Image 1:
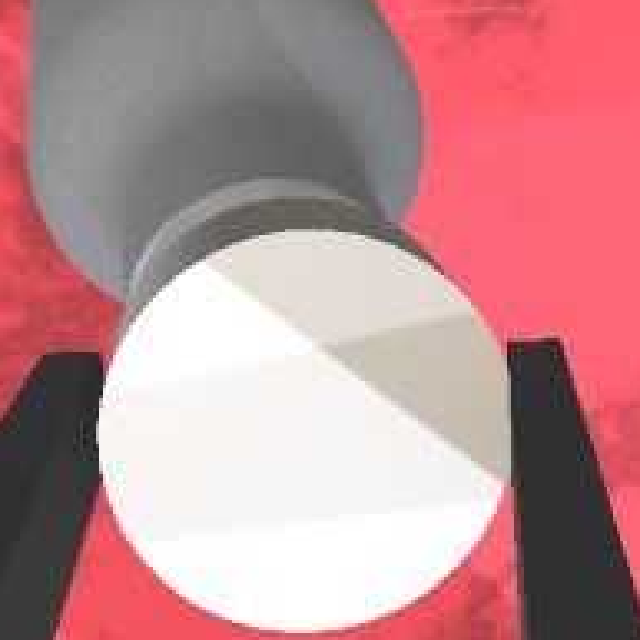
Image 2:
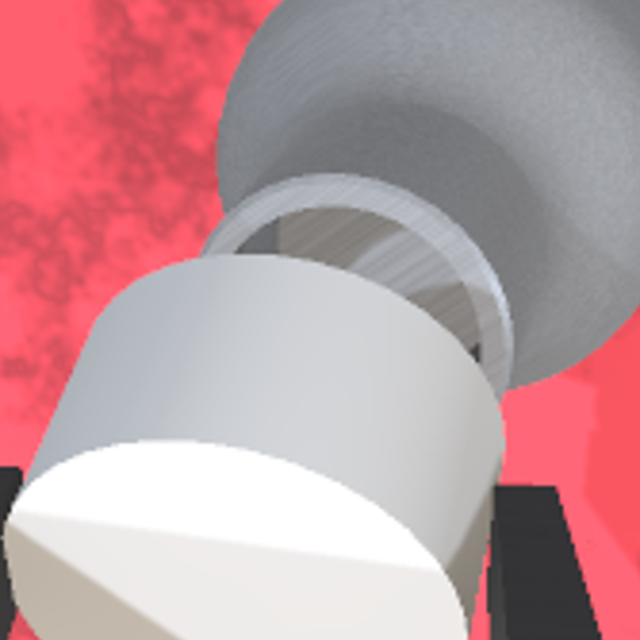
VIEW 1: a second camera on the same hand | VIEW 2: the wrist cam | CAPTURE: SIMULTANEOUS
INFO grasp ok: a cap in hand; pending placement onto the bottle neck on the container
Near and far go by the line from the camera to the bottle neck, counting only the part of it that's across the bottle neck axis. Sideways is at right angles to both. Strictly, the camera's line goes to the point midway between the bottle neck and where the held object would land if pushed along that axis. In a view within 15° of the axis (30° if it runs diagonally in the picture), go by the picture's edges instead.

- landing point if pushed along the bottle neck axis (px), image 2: [337, 343]
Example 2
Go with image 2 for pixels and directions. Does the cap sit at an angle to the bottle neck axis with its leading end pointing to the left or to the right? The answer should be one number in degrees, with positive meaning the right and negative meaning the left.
-11
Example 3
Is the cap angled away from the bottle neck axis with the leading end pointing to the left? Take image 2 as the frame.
yes
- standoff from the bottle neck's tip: 13.6 mm
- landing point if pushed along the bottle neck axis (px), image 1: [277, 303]
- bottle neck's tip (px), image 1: [270, 309]
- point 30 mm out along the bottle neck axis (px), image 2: [234, 518]
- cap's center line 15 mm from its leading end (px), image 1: [306, 422]
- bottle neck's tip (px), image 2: [345, 337]
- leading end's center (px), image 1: [296, 376]
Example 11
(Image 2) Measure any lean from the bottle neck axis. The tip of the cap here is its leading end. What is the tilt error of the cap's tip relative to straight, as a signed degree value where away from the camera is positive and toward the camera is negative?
-15°
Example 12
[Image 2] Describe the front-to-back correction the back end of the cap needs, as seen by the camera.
Leaning toward the camera
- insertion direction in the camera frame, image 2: [0.24, -0.42, 0.87]
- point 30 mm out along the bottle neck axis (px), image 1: [315, 490]
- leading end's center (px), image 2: [291, 417]
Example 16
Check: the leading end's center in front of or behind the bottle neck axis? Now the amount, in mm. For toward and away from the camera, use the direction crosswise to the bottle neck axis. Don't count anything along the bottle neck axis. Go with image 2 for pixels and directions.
behind, 0.9 mm
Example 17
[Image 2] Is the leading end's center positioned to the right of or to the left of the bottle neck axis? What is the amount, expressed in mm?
left, 0.3 mm
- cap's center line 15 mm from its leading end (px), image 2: [244, 567]
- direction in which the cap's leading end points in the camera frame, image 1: [-0.13, -0.17, 0.98]
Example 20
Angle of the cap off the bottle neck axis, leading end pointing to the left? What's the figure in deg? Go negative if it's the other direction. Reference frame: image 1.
0
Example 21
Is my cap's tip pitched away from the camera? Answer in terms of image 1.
Yes.
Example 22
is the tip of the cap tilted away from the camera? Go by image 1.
yes
